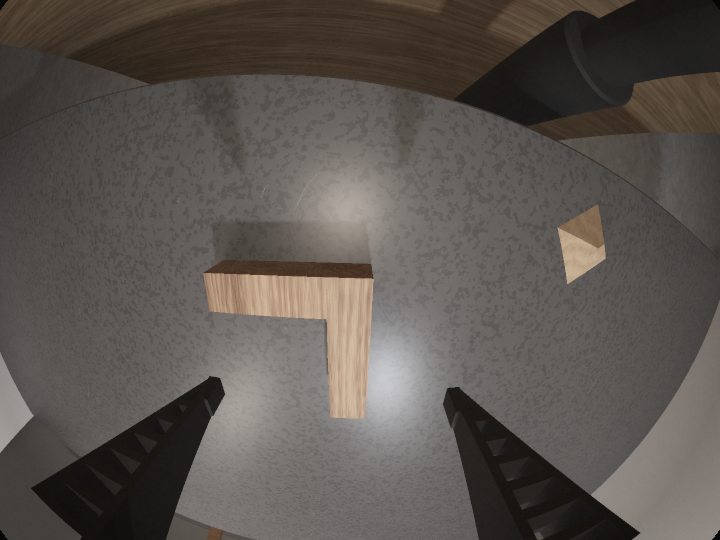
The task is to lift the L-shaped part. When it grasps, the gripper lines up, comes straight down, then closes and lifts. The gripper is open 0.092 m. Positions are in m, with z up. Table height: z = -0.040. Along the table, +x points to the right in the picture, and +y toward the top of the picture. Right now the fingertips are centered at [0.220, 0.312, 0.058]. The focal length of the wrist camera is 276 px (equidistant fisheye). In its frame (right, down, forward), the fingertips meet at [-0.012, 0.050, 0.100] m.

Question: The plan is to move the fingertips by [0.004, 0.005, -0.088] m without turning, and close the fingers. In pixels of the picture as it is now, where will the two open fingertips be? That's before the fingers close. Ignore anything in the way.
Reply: [281, 295] and [417, 298]

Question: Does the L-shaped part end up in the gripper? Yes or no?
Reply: No

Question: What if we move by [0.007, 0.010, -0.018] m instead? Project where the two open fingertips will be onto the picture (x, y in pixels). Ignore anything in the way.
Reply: [246, 344] and [451, 350]

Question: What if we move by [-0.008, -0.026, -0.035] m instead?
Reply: [245, 379] and [406, 387]
